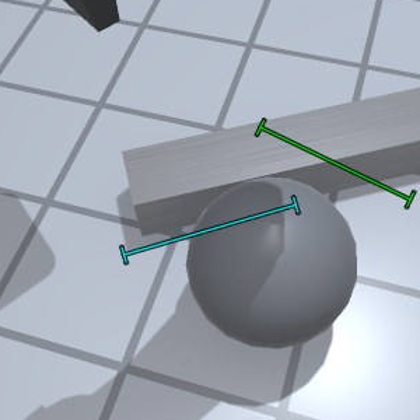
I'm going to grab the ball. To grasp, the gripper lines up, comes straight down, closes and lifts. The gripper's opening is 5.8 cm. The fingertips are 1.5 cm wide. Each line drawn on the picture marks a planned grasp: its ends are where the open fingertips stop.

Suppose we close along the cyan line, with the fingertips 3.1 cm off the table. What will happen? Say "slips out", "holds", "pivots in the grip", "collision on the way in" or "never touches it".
collision on the way in
